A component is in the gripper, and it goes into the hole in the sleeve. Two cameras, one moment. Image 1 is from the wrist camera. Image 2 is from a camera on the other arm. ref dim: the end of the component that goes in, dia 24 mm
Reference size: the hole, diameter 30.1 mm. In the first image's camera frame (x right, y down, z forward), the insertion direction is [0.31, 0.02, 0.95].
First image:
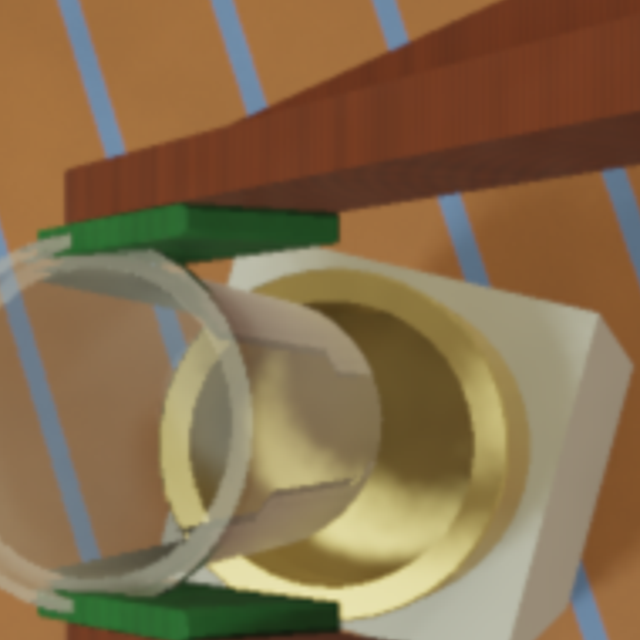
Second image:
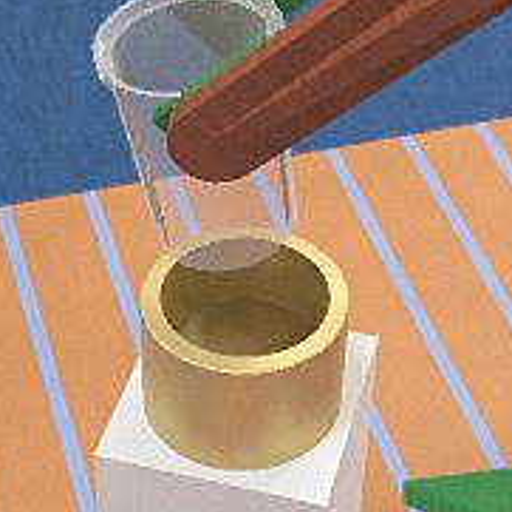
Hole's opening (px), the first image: [328, 444]
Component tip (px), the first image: [263, 422]
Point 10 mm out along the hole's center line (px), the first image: [309, 443]
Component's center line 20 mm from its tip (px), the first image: [178, 423]
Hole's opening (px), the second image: [245, 295]
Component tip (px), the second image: [227, 221]
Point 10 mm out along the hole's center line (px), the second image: [246, 253]
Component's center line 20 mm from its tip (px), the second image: [208, 132]
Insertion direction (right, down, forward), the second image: [-0.09, 0.78, 0.62]
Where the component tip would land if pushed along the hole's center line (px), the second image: [226, 287]
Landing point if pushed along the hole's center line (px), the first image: [295, 426]
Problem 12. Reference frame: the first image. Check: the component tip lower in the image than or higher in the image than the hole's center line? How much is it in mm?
Higher, 2 mm
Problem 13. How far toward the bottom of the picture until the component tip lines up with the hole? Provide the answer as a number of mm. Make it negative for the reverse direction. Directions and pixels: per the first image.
2
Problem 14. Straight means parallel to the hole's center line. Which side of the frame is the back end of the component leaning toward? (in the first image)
Left
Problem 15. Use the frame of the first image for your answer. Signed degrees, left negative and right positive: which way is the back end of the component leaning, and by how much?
-9°
